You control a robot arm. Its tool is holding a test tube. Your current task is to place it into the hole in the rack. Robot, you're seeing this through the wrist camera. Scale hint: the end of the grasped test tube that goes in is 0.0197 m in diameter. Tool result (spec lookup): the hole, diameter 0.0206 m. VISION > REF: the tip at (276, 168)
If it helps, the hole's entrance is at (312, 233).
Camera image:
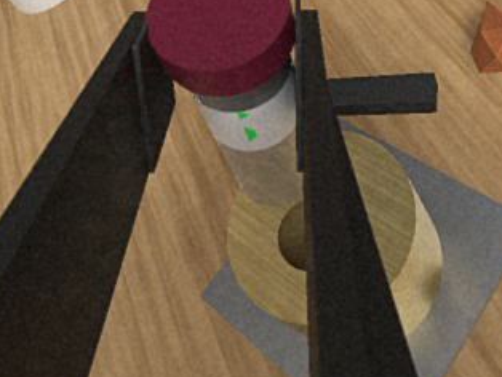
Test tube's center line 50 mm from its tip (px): (236, 59)
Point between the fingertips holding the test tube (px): (232, 49)
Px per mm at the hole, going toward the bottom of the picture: 3.6
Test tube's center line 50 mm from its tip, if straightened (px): (176, 58)
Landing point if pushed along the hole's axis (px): (313, 208)

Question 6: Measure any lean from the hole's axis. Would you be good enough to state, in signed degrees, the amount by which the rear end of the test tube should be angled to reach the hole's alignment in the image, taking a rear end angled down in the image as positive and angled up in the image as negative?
-3°

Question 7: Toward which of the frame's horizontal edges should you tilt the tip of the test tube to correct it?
Toward the bottom edge

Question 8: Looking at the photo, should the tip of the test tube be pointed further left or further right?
It should be pointed further right.

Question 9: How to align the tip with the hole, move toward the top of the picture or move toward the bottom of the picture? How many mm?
Down, 7.0 mm
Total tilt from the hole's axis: 14°
